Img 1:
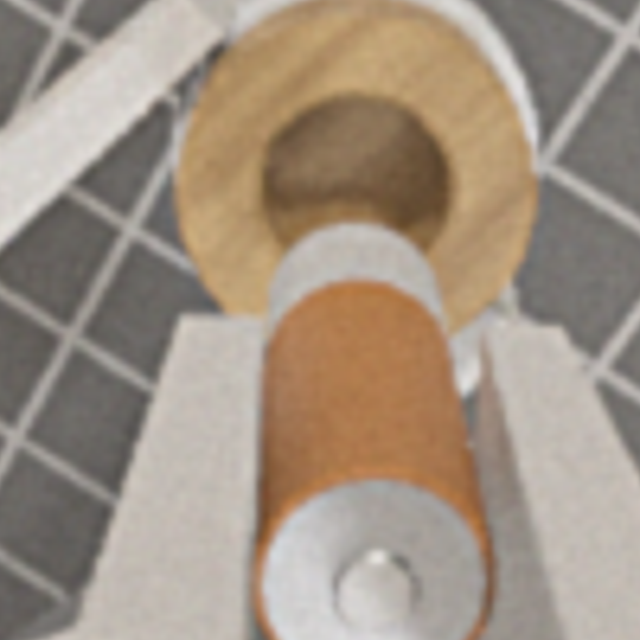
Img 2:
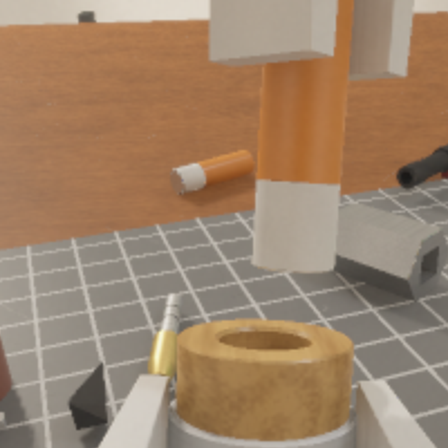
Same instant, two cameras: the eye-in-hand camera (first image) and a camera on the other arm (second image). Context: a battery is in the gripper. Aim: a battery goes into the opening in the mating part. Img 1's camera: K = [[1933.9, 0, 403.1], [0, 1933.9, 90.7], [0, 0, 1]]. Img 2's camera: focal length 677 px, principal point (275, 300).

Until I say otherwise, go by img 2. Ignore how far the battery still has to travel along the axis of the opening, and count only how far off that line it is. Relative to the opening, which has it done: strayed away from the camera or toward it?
toward

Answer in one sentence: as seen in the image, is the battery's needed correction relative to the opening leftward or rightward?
Its needed correction is leftward.
